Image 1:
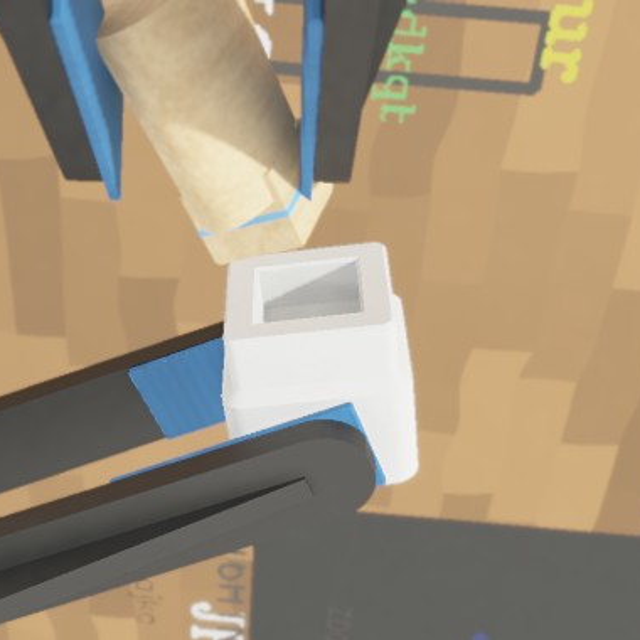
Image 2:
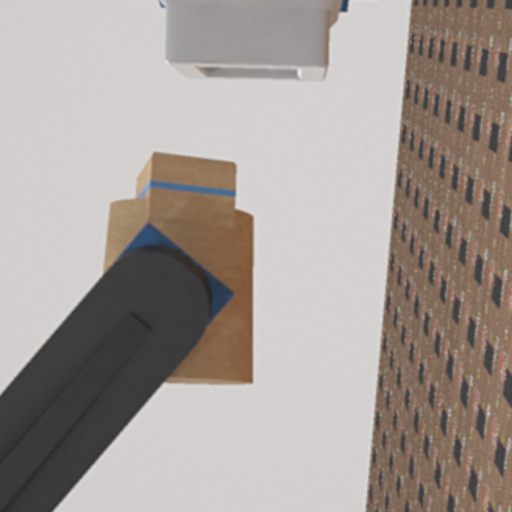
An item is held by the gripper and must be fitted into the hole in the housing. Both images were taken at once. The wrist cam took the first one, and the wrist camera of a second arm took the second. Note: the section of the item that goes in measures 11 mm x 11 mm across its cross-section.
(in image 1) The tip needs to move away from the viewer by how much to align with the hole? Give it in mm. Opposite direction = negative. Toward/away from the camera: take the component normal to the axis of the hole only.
8.1

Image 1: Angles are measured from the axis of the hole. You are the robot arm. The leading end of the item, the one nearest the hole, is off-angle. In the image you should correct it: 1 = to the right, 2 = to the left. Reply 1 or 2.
2

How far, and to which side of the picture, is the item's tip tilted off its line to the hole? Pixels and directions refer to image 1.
17.4° to the right

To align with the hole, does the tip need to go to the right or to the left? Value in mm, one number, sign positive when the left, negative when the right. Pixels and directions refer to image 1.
-2.6

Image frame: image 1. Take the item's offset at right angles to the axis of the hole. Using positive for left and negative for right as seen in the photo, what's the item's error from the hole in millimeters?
+2.6 mm

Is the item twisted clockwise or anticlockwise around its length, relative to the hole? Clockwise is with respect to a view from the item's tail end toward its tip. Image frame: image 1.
clockwise

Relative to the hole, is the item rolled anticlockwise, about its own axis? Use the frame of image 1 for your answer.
no

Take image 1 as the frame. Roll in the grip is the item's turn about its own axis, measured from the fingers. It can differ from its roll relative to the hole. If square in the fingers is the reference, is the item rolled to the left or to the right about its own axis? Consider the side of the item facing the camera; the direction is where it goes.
left

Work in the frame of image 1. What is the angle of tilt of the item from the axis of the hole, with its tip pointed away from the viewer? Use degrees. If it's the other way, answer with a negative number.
-1.3

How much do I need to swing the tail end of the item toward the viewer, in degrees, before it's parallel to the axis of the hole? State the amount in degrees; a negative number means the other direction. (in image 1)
1.3
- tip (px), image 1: [276, 227]
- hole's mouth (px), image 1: [307, 288]
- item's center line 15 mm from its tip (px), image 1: [215, 106]
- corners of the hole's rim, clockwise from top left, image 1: [257, 269], [355, 258], [361, 310], [255, 321]
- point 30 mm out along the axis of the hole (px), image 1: [276, 41]
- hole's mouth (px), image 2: [251, 73]
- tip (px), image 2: [185, 167]
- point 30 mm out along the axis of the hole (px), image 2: [245, 295]
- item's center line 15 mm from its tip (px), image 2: [179, 279]
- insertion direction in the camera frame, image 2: [0.03, -1.00, -0.07]
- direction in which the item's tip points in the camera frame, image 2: [0.02, -0.97, 0.23]
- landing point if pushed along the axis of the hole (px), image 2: [187, 69]
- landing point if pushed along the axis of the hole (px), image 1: [290, 326]

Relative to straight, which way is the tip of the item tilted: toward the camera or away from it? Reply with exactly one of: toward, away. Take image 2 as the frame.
away

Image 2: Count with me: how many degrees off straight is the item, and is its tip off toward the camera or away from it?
17.4 degrees, away from the camera.
